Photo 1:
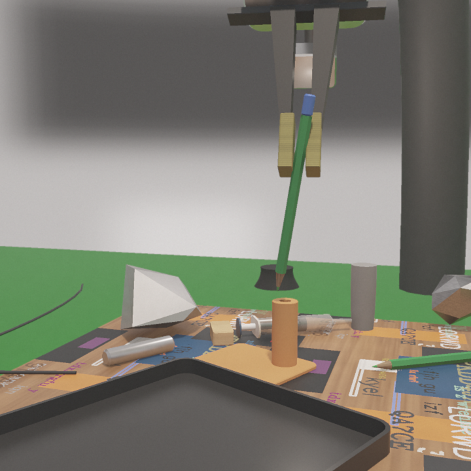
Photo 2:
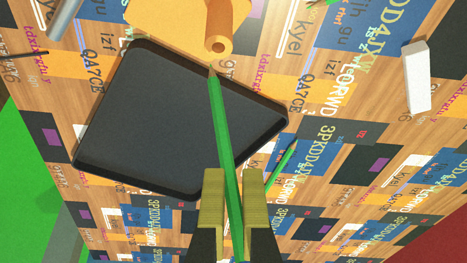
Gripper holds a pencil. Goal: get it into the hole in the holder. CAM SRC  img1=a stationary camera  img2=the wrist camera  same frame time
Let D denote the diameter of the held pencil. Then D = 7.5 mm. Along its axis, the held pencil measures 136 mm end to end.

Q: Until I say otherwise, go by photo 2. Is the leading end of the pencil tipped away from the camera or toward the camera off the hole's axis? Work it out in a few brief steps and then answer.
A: If it were straight, the pencil would be seen about 39° from end-on
It's seen about 45° from end-on
Its tail end leans 45 - 39 = 6° away from the camera, so its leading end points toward the camera
=> toward
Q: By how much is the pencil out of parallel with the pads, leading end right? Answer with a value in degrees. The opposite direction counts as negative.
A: -9
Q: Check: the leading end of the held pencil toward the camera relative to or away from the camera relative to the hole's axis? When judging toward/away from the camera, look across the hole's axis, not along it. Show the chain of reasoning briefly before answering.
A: Photo 2: leading end at (210, 64), hole at (218, 47)
Photo 1: leading end at (277, 291), hole at (285, 300)
Let g be the gap along the axis, d the offset away from photo 2's camera, and s the offset to the right in photo 2
s ≈ -4.4 mm
In photo 2 it looks 10.3 mm out along the axis: 0.6 g + 0.8 d + 0.01 s = 10.3
In photo 1 it looks 6.6 mm out along the axis: 0.97 g - 0.22 d - 0.04 s = 6.6
Solving: g = 8.2 mm, d = 6.8 mm
=> away
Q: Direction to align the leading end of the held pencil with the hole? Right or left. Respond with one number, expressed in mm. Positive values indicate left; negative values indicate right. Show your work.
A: Leading end at (210, 64), hole at (218, 47)
Gap along the axis ≈ 8.2 mm
Pushed straight in, it lands at (211, 55)
Its miss has a component of 6.9 px left
Scale that way ≈ 1.56 px/mm
Offset = 6.9 / 1.56 = 4.4 mm
=> -4.4
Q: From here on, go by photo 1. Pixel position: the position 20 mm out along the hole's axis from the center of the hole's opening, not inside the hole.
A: (285, 273)
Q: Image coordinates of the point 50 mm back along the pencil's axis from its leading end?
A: (288, 222)
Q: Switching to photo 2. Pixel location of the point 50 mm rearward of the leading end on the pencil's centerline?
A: (221, 128)
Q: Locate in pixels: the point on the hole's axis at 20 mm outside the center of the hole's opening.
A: (217, 68)
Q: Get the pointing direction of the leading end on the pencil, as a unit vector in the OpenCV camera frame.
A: [-0.16, -0.82, 0.55]
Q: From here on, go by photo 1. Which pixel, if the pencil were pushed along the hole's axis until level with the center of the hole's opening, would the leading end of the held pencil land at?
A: (277, 302)
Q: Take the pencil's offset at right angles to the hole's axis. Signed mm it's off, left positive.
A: 5.6 mm
